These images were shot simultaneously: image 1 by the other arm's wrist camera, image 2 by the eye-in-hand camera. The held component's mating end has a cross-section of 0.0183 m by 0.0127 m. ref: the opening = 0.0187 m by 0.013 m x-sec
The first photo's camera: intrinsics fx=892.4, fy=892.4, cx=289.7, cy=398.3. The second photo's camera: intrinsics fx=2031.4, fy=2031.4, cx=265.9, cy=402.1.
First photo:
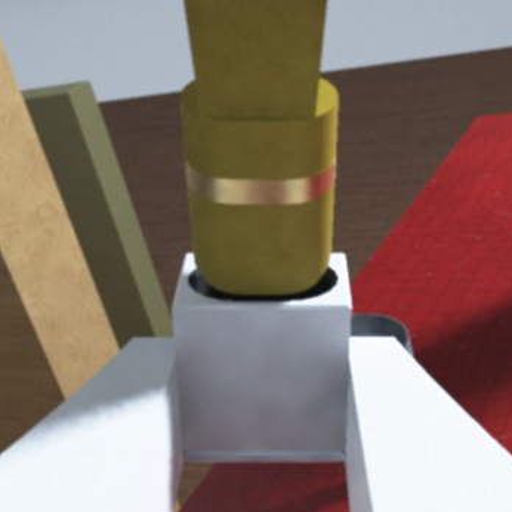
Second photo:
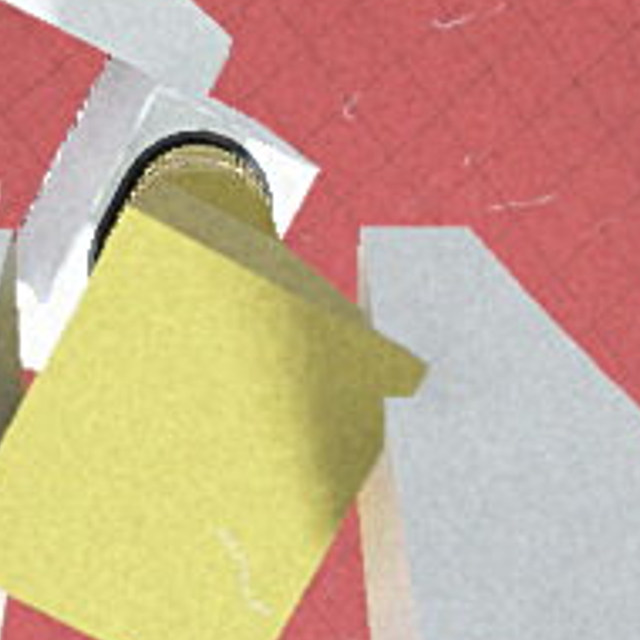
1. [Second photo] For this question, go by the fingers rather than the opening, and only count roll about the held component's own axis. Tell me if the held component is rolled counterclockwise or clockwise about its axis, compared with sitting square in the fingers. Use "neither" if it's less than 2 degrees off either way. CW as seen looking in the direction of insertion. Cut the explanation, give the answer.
Clockwise
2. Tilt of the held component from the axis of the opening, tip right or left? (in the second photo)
Right
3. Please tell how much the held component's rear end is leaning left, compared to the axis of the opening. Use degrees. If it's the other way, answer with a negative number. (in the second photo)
11
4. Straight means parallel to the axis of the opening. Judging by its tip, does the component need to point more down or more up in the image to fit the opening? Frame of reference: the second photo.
up
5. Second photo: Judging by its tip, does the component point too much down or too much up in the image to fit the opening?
down
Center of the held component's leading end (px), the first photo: (262, 268)
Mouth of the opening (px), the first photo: (263, 277)
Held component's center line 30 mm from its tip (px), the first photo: (258, 49)
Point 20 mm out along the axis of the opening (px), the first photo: (260, 129)
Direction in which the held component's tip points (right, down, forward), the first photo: [-0.01, 0.71, 0.70]
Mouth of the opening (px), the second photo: (180, 237)
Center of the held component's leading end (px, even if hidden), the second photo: (184, 240)
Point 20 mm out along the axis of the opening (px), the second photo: (226, 291)
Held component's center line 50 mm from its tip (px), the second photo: (184, 340)
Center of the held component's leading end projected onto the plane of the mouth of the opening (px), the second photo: (181, 236)
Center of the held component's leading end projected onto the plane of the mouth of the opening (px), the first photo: (262, 277)
